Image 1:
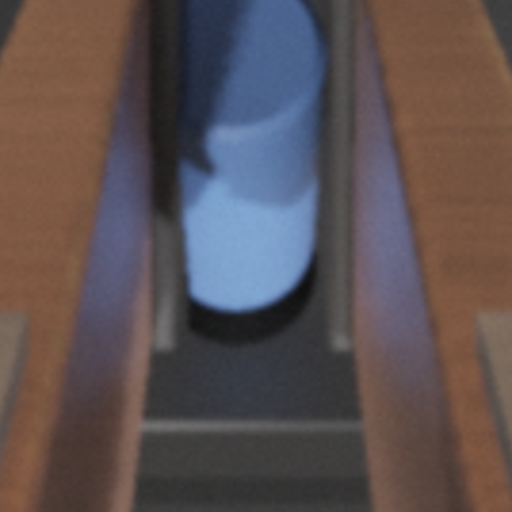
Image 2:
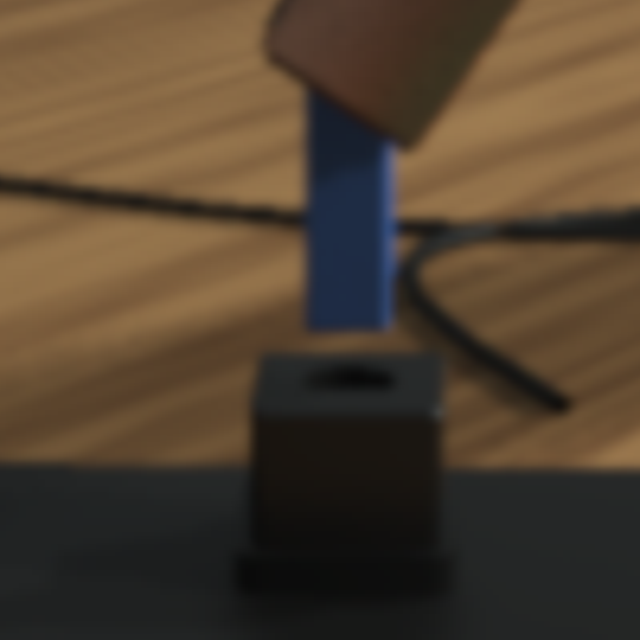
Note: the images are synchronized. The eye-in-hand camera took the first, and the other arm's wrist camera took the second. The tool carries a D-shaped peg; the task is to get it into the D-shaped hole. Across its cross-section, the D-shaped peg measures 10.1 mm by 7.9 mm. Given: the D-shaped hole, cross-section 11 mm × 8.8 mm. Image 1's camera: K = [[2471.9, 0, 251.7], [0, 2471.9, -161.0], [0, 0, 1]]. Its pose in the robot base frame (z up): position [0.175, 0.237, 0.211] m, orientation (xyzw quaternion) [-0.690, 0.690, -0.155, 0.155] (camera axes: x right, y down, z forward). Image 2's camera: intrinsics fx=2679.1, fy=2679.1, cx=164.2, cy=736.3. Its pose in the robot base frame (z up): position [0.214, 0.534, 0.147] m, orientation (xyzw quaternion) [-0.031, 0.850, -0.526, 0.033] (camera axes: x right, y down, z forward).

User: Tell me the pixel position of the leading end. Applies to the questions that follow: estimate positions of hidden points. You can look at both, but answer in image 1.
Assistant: (236, 235)

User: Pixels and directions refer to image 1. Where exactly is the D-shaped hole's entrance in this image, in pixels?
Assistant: (237, 265)

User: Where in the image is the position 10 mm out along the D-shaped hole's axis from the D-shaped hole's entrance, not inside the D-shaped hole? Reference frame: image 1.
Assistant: (236, 223)

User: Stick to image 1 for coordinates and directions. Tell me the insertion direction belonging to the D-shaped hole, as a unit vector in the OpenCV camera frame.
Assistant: [0.00, 0.43, 0.90]

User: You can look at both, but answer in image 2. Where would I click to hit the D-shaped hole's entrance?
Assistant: (348, 380)

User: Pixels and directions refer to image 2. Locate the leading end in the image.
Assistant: (346, 327)

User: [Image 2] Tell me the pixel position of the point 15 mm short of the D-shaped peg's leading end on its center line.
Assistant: (347, 198)

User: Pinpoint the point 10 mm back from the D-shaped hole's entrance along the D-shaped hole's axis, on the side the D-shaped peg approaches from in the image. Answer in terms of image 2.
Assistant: (349, 296)

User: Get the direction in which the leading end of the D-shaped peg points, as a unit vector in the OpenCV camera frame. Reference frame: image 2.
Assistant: [0.02, 0.89, 0.45]

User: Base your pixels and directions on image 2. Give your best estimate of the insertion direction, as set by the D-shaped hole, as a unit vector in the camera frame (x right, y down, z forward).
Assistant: [0.02, 0.90, 0.45]

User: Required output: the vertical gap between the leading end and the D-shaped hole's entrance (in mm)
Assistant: 6

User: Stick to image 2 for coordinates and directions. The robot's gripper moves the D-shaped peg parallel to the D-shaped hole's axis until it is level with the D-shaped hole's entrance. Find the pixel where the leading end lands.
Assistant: (346, 380)

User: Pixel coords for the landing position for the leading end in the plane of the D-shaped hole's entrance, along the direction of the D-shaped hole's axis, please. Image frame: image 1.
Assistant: (236, 262)

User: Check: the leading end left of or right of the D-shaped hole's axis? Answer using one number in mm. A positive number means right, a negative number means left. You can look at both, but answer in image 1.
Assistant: 0
